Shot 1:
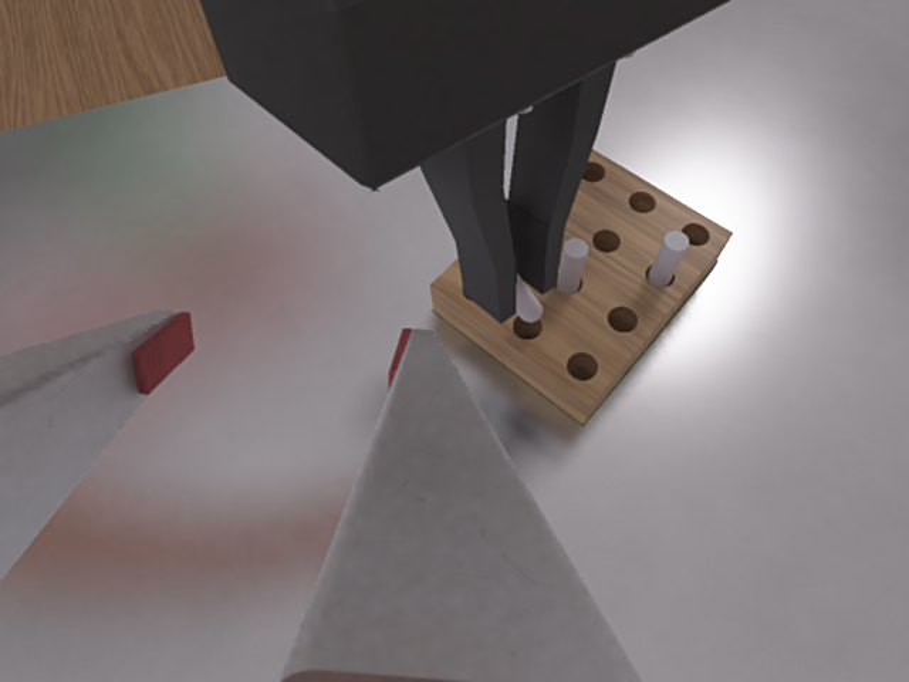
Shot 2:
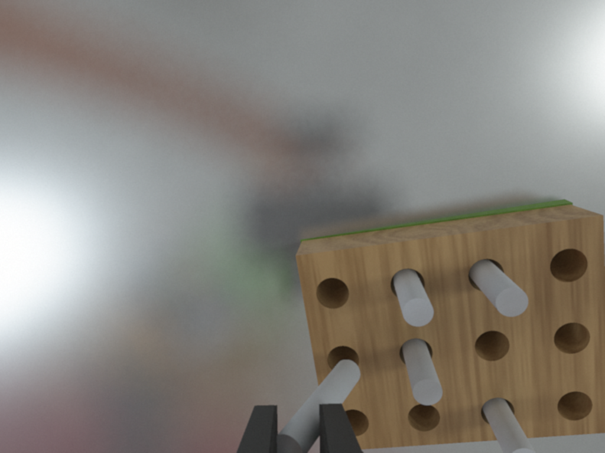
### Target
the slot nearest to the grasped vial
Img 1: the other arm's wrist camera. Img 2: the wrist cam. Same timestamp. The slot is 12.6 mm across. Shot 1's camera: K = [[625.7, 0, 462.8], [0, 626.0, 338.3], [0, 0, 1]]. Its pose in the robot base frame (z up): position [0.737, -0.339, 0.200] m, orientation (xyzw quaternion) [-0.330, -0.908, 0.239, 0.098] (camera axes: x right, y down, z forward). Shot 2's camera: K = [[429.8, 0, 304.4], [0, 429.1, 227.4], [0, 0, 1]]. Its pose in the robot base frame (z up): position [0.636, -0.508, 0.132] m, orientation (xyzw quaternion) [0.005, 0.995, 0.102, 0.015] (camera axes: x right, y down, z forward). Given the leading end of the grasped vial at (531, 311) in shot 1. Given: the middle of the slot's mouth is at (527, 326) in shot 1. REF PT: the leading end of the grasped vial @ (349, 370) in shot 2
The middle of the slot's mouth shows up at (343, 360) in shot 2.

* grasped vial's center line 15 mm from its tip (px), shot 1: (523, 301)
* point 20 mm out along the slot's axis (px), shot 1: (530, 302)
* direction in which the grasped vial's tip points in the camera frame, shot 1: [0.31, 0.21, 0.93]
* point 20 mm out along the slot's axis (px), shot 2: (342, 389)
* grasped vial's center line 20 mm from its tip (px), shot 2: (327, 399)
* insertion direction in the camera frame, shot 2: [0.10, -0.22, 0.97]
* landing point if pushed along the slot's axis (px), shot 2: (349, 358)
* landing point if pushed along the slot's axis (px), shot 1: (530, 321)
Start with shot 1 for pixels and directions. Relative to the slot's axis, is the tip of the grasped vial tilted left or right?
right
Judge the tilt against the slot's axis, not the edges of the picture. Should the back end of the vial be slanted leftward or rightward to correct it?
It should be slanted rightward.
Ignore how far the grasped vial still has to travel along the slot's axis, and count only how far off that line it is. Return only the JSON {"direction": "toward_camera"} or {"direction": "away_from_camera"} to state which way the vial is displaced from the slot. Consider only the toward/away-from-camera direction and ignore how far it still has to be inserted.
{"direction": "away_from_camera"}
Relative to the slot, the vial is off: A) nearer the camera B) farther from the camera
B
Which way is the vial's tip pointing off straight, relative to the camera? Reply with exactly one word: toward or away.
away
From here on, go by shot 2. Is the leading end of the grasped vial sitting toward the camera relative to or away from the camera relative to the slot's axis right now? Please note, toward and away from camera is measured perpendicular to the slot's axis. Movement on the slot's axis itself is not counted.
toward
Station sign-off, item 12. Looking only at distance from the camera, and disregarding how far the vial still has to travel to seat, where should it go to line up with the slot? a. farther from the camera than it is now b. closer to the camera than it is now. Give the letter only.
a
